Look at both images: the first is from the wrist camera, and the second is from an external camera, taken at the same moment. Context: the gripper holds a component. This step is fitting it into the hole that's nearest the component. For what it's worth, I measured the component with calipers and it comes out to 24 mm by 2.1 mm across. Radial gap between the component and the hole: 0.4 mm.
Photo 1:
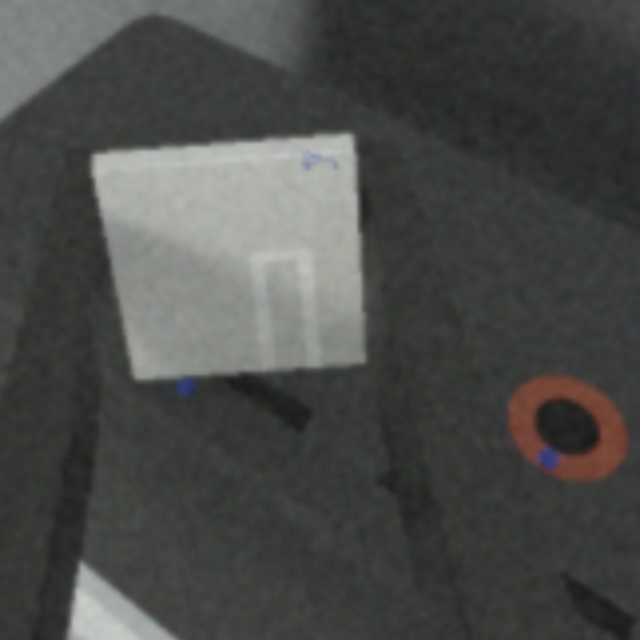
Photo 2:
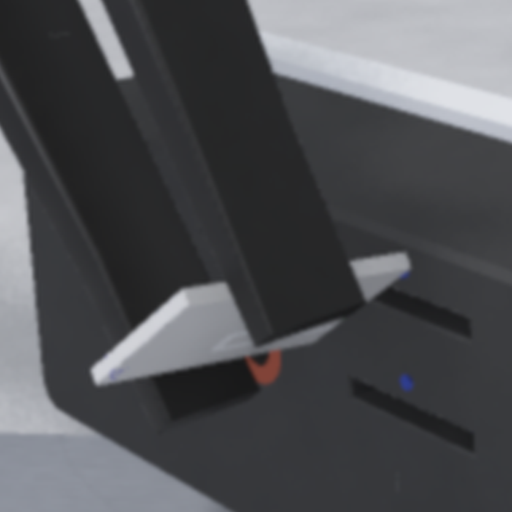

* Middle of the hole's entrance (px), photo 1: (211, 358)
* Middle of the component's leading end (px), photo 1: (249, 363)
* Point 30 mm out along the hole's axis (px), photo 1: (205, 144)
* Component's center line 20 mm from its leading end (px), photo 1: (233, 237)
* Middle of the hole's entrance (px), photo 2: (404, 304)
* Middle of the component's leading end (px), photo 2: (358, 298)
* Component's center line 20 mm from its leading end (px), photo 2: (225, 323)
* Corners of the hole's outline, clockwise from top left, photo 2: (344, 269), (468, 319), (469, 340), (345, 289)
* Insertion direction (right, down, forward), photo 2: [0.73, -0.20, 0.65]
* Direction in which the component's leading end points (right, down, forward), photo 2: [0.73, -0.08, 0.68]
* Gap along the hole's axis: 3.2 mm
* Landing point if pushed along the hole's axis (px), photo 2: (378, 292)
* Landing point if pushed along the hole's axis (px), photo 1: (249, 384)
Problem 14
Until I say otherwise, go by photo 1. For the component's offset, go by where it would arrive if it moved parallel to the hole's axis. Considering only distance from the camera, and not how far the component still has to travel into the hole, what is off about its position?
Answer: It is too close to the camera
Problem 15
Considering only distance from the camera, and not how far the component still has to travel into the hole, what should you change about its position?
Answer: Move it farther from the camera
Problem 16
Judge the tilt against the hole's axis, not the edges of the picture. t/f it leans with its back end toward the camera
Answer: true
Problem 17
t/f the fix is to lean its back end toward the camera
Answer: false
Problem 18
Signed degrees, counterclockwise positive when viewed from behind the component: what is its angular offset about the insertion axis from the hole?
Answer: +38.1
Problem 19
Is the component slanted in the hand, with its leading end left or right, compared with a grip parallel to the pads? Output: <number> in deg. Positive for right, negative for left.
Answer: 4.5
